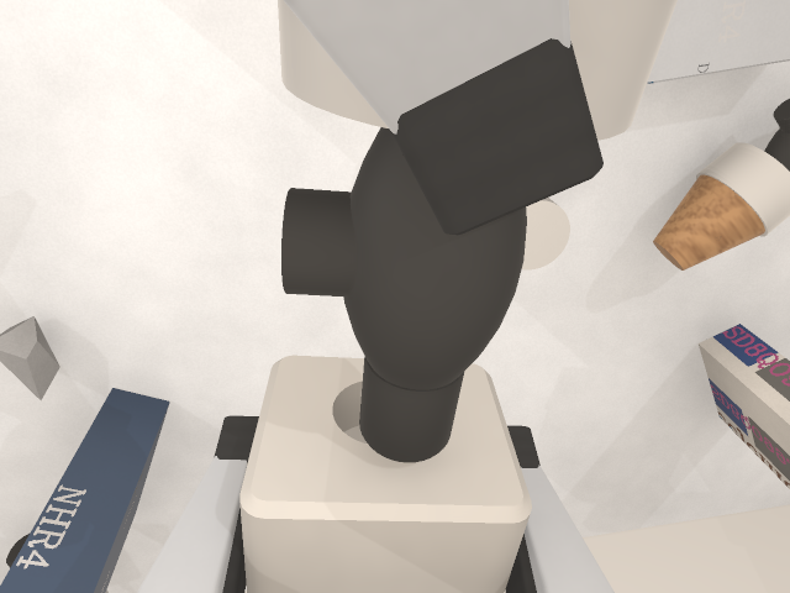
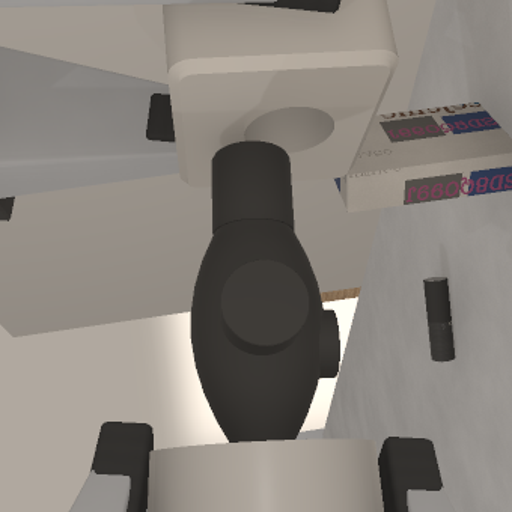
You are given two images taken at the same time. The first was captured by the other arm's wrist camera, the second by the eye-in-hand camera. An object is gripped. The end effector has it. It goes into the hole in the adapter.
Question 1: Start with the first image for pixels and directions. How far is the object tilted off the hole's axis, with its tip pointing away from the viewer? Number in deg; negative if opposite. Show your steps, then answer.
Tip at (404, 427)
20 mm back along its center line: (423, 301)
If it were straight, that would be at (423, 294)
The difference has a component of 5.9 px toward the viewer
At about 4.48 px/mm, that's 5.9 / 4.48 = 1.3 mm
Its rear end leans asin(1.3 / 20) = 4° that way, so its tip points away from the viewer
=> 4
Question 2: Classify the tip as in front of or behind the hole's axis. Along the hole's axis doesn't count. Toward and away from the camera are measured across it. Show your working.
The first image: tip at (404, 427), hole at (380, 410)
The second image: tip at (250, 159), hole at (289, 131)
Let g be the gap along the axis, d the offset away from the first image's camera, and s the offset to the right in the first image
s ≈ 3.6 mm
In the first image it looks -1.8 mm out along the axis: 0.74 g + 0.67 d - 0.02 s = -1.8
In the second image it looks -6.4 mm across the axis (right is positive): 0.95 d - 0.3 s = -6.4
Solving: g = 2.7 mm, d = -5.6 mm
=> in front
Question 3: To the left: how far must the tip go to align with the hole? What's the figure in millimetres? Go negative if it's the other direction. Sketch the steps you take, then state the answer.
Tip at (404, 427), hole at (380, 410)
Gap along the axis ≈ 2.7 mm
Pushed straight in, it lands at (402, 442)
Its miss has a component of 25.9 px to the right
Scale that way ≈ 7.25 px/mm
Offset = 25.9 / 7.25 = 3.6 mm
=> 3.6
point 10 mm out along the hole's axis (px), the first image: (386, 353)
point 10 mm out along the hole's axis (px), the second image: (297, 192)
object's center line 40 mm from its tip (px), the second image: (262, 429)
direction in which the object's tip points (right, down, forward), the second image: [-0.05, -0.95, 0.31]
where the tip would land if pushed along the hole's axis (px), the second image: (248, 143)
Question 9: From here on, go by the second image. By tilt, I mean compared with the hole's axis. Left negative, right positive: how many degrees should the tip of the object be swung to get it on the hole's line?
-4°
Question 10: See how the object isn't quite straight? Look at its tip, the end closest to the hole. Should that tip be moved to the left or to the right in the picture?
Left
